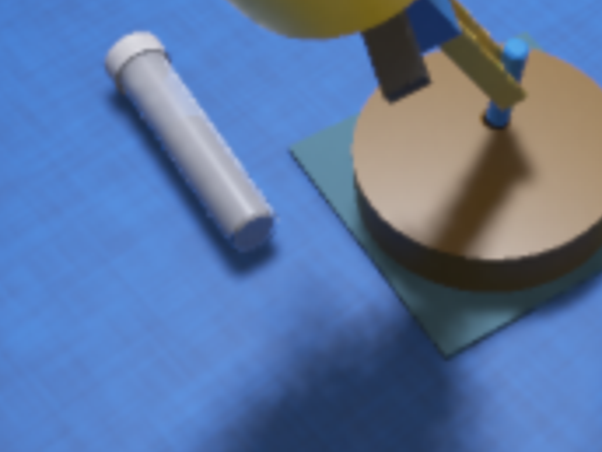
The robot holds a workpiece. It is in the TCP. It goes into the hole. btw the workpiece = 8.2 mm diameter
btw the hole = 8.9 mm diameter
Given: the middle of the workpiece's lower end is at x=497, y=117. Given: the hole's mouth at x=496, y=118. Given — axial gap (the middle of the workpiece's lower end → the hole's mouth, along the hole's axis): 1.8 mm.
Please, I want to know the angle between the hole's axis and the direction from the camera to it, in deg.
40°
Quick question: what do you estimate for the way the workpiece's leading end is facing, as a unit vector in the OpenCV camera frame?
[-0.16, 0.58, 0.80]
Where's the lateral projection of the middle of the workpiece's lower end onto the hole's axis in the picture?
x=496, y=114
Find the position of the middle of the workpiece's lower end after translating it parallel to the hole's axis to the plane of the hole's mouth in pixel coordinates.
x=497, y=120
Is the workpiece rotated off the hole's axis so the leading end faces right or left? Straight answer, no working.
Left
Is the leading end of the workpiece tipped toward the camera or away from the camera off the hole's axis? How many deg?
Away, 8°
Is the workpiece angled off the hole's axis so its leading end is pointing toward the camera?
No
